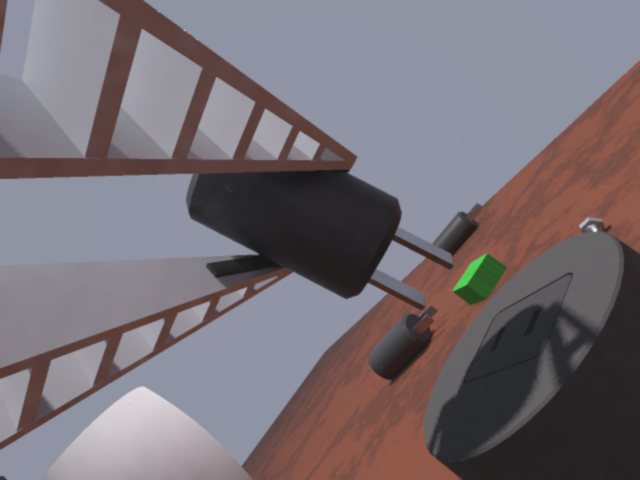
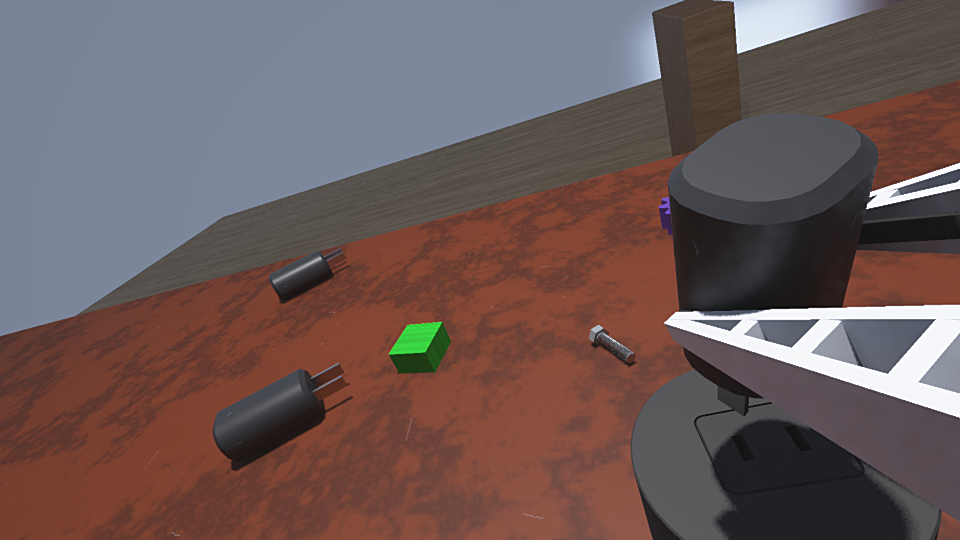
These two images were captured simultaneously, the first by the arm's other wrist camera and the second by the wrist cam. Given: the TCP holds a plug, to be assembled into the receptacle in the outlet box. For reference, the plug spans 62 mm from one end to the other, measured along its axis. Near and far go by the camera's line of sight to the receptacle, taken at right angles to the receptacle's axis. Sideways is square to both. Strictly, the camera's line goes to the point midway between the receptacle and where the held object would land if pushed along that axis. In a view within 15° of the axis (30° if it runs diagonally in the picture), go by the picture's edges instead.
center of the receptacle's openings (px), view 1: x=514, y=330
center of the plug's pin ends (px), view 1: x=437, y=283
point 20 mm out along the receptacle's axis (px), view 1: x=442, y=277
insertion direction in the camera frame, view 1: [0.79, 0.60, -0.13]
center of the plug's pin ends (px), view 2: x=749, y=388
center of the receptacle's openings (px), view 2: x=770, y=442
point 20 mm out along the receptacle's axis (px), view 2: x=766, y=385
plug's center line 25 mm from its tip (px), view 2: x=754, y=318
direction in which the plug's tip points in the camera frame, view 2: [0.33, 0.71, 0.62]
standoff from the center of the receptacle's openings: 19.6 mm
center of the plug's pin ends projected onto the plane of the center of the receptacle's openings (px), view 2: x=754, y=444
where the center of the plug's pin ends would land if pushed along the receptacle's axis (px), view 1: x=506, y=333

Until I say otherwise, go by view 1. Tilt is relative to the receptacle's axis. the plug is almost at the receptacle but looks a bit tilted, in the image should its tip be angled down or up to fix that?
its tip should be angled down.

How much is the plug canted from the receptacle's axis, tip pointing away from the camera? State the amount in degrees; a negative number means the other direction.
7

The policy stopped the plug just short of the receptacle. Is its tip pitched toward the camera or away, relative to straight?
Its tip is pitched away from the camera.

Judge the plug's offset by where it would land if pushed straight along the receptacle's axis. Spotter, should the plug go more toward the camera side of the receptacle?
Yes

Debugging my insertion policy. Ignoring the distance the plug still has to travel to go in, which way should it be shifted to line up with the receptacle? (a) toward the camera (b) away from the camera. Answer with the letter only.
a

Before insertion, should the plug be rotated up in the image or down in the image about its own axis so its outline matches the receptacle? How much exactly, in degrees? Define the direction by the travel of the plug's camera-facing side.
34° down

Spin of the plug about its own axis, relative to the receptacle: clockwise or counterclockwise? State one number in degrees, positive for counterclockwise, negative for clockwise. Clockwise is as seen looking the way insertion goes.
34

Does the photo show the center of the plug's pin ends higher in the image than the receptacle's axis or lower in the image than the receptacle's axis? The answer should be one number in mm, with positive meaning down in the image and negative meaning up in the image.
1.8

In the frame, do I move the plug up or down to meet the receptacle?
up

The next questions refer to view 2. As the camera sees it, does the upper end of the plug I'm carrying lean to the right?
Yes
